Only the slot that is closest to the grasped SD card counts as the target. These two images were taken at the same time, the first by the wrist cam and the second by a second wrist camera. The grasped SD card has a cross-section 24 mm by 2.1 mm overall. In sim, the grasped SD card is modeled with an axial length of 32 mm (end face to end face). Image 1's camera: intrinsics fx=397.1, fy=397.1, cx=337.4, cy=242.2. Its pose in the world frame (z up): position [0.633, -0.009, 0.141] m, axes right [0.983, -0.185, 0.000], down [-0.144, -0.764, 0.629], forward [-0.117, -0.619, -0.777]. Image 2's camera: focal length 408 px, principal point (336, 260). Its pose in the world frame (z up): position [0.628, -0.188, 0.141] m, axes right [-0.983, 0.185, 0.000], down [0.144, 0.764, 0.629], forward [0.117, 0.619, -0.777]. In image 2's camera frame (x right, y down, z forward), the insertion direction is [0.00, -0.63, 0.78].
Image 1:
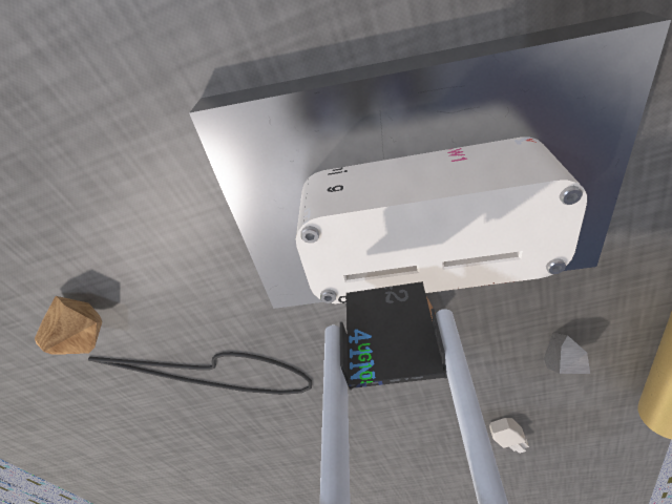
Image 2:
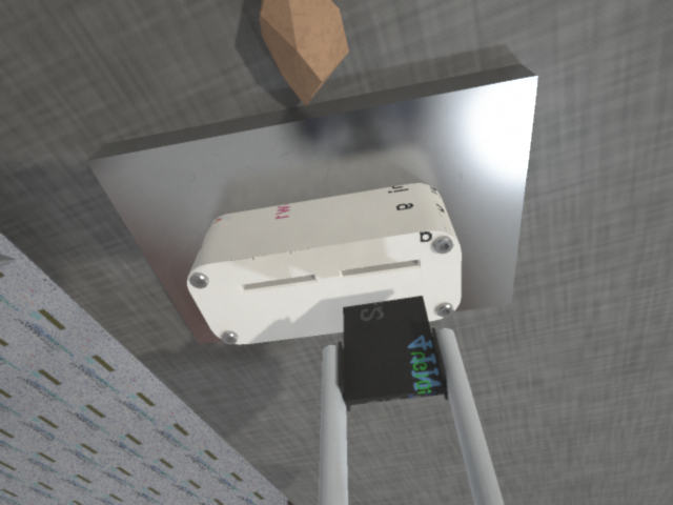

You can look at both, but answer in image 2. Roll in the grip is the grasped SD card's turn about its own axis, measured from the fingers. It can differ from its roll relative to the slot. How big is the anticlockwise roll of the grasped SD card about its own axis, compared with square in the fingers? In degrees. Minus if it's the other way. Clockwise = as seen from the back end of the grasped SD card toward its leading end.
-1
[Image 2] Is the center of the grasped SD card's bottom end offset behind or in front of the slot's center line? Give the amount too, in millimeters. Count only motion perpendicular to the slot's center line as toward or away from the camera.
4.0 mm behind
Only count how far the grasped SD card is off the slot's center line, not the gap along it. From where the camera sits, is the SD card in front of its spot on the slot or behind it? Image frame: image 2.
behind
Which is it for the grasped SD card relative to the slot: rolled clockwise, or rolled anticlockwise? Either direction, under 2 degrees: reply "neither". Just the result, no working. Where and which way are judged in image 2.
neither
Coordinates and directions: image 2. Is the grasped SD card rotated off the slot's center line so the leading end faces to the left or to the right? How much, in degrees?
0 degrees
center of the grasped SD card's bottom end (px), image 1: (384, 289)
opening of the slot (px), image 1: (381, 274)
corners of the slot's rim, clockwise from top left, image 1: (345, 276), (417, 266), (417, 271), (346, 281)
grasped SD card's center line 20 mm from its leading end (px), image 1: (390, 341)
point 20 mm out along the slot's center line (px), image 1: (387, 320)
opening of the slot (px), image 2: (379, 269)
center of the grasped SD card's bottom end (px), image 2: (382, 303)
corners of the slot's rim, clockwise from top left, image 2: (341, 271), (418, 260), (418, 266), (342, 277)
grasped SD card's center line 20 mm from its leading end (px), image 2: (389, 357)
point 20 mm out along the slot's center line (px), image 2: (385, 316)
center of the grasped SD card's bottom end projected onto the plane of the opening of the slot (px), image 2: (379, 278)
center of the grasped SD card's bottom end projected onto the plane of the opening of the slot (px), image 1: (381, 265)
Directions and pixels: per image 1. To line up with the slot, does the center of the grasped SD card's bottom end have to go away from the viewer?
yes
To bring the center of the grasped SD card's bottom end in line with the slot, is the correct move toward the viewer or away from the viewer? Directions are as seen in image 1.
away
